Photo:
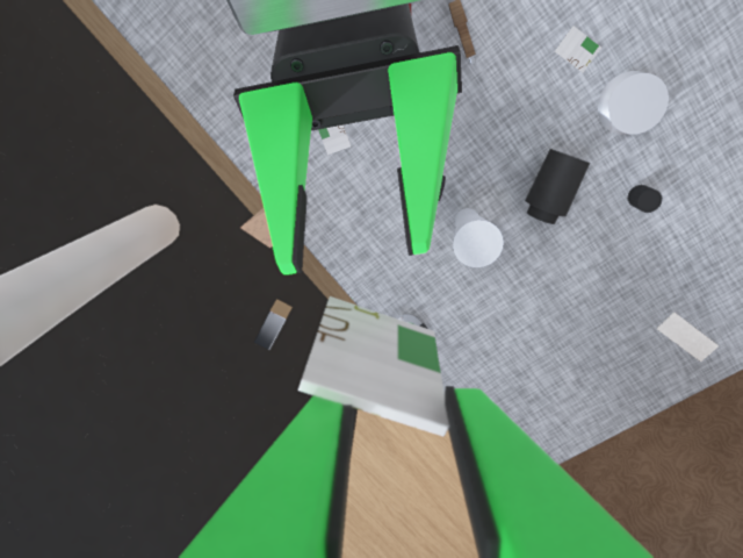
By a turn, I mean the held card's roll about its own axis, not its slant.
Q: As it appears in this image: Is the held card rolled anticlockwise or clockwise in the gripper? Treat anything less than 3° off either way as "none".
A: clockwise
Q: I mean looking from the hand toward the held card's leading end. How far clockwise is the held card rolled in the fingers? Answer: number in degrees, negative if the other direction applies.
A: 19
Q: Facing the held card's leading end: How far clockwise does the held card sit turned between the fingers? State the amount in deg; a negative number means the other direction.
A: -19
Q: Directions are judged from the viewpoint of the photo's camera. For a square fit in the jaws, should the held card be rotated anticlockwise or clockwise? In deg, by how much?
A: 19° anticlockwise
